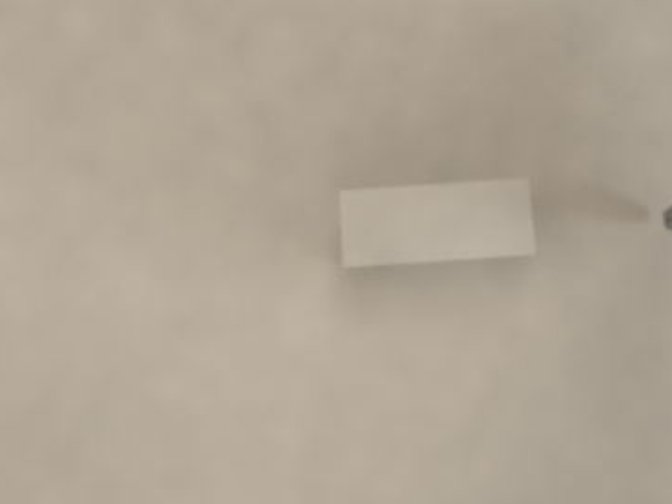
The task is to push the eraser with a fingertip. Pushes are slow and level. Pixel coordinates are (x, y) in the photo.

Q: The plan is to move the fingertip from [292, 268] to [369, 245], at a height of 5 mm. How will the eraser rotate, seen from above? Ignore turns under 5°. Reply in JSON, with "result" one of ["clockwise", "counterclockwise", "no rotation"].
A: {"result": "no rotation"}

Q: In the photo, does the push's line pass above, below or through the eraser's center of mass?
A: Through it

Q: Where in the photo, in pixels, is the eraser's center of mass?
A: [435, 223]

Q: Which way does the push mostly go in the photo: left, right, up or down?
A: right
